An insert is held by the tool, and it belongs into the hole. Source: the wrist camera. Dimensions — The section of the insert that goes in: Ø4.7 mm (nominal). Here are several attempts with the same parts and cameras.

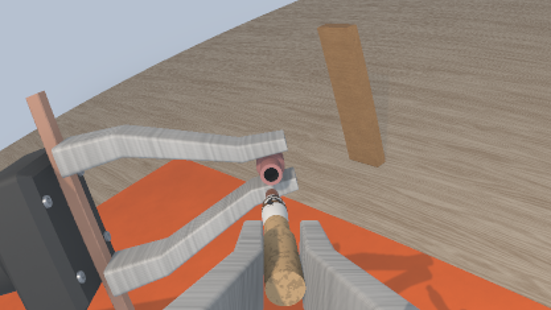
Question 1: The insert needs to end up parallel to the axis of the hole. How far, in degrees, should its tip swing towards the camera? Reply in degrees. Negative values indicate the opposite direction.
0
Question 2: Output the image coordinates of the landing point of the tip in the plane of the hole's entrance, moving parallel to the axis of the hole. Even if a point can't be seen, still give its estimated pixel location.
[271, 185]

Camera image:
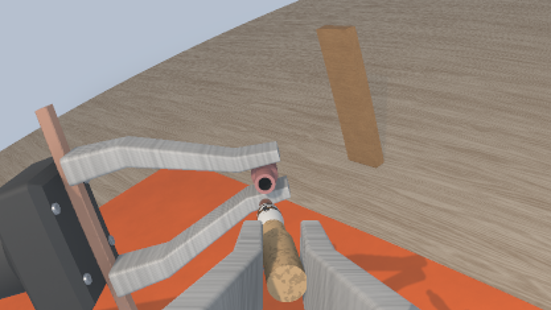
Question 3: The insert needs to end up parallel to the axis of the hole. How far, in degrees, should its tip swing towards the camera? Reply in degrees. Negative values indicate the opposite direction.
4
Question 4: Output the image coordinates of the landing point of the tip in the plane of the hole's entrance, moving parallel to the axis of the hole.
[264, 184]

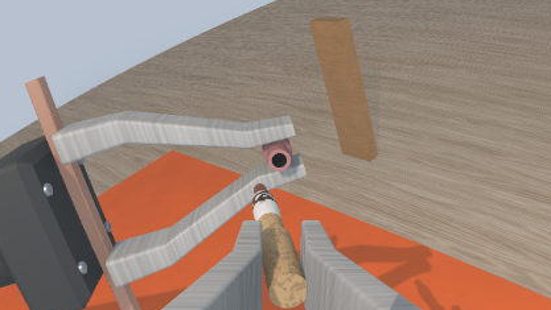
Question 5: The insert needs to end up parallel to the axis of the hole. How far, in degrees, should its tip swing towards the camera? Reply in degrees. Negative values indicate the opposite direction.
-3
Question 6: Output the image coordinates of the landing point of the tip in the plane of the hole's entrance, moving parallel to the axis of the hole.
[259, 182]

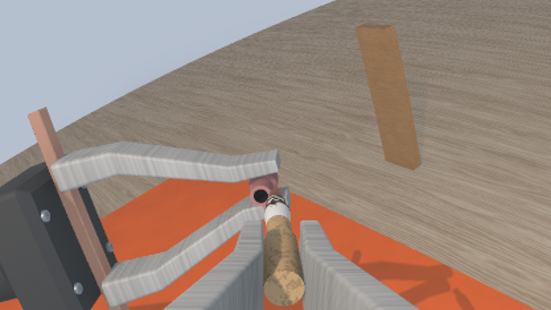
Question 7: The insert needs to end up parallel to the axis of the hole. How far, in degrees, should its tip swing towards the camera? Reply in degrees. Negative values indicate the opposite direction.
1
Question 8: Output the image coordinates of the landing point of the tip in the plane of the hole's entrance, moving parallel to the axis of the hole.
[276, 187]
